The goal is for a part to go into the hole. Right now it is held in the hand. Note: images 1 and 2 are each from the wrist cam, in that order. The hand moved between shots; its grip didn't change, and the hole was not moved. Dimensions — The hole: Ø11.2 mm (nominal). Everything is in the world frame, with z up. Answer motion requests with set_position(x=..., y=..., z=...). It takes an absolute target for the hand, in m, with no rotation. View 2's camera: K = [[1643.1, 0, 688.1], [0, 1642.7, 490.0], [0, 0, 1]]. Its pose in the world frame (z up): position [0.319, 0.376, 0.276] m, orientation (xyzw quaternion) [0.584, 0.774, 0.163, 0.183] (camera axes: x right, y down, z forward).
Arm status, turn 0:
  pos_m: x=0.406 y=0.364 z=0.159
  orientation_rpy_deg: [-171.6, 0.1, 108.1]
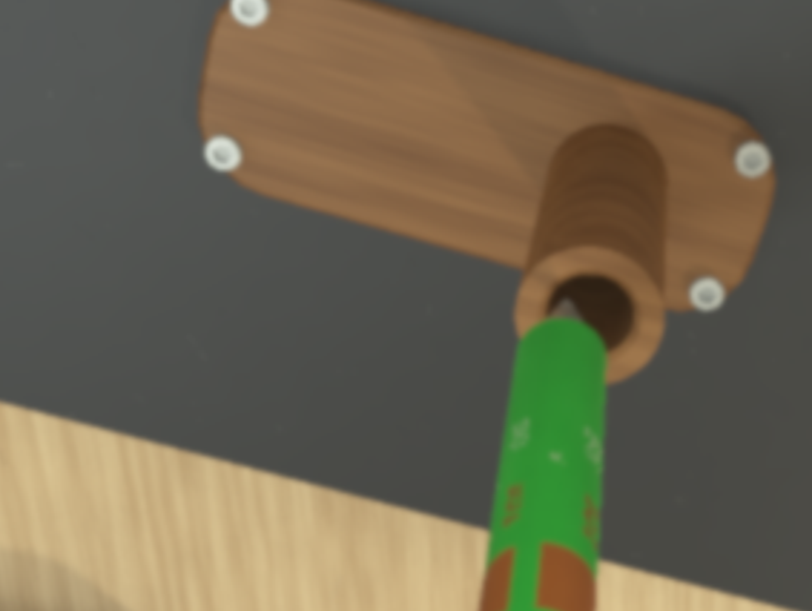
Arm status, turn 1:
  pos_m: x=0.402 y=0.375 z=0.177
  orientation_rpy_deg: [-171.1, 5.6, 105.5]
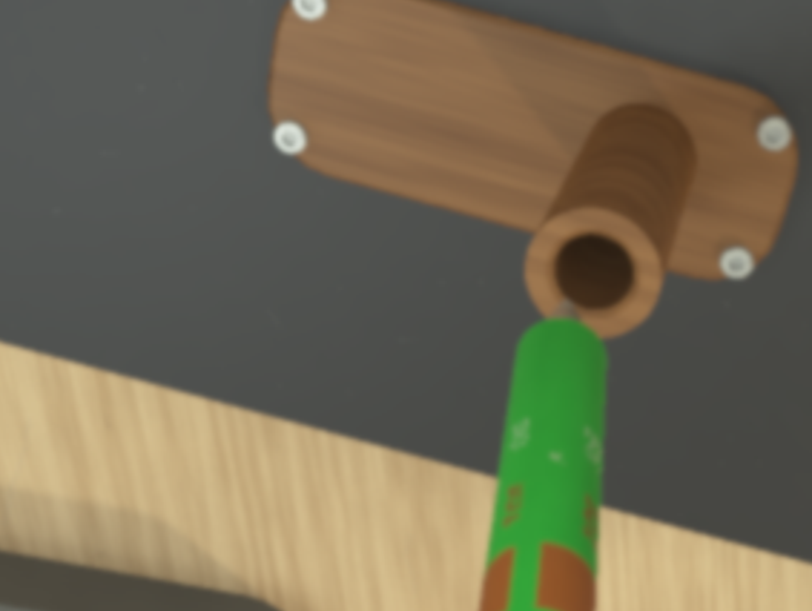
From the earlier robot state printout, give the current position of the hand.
x=0.402 y=0.375 z=0.177

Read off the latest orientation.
[-171.1, 5.6, 105.5]
